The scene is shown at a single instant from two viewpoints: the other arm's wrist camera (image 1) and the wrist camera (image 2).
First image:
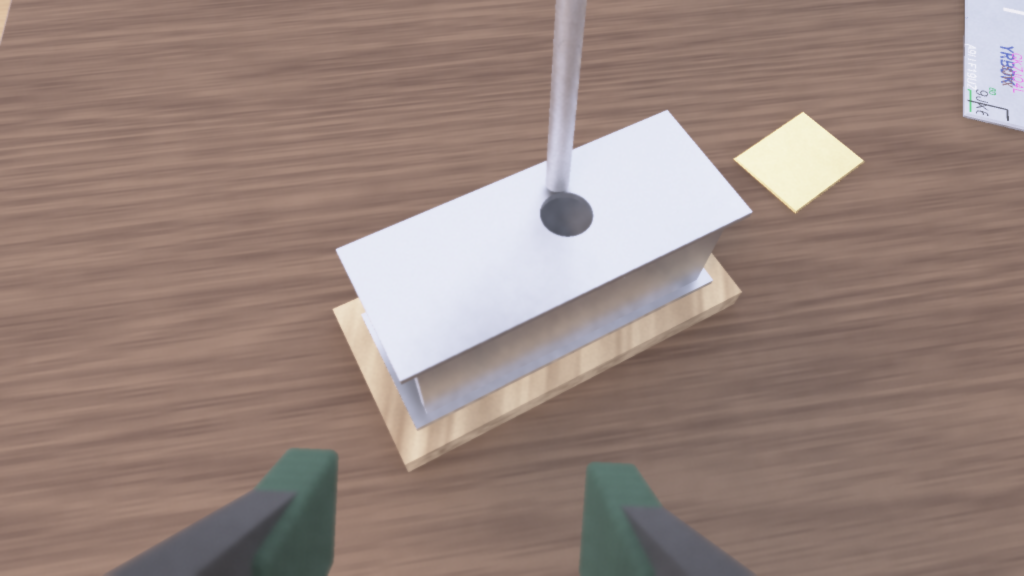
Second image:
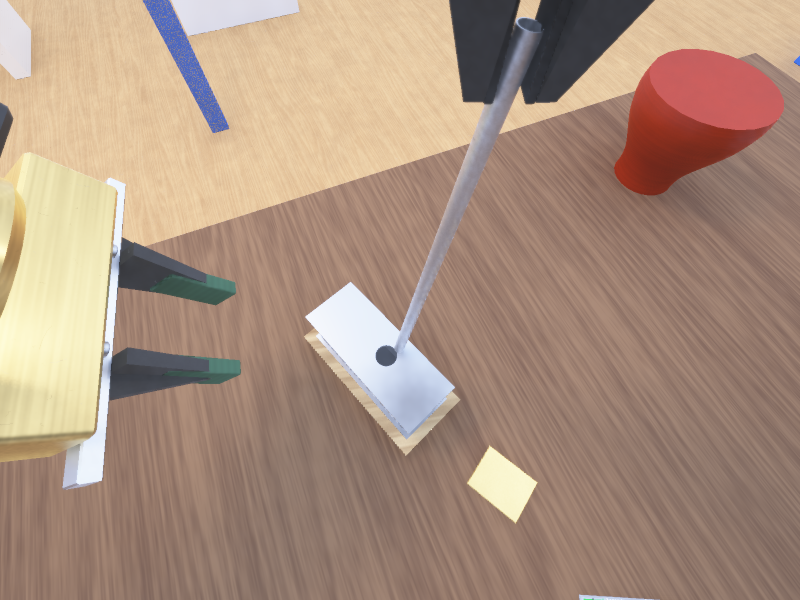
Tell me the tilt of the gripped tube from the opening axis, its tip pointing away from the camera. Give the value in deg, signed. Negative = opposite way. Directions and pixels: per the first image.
-8.0

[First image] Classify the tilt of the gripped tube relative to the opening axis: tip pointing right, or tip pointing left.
right

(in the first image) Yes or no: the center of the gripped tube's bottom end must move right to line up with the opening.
yes

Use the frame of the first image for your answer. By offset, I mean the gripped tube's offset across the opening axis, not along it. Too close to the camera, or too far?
Too far.

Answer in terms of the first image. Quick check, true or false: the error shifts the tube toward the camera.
False
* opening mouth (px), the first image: [566, 214]
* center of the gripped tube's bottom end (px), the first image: [557, 183]
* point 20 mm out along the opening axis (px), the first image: [576, 152]
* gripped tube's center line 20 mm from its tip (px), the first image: [563, 108]
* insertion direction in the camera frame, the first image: [-0.02, 0.47, 0.88]
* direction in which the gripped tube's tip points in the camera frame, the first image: [0.00, 0.59, 0.80]
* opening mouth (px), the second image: [386, 355]
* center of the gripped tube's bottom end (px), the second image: [399, 348]
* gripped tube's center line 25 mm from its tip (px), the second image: [406, 328]
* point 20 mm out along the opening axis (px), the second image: [385, 343]
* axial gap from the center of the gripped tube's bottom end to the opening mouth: 0.001 m
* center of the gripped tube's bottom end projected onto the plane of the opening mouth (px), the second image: [398, 349]
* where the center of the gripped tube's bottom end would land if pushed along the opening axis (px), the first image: [556, 185]

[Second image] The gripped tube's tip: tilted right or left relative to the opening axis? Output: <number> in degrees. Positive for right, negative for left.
-7.8
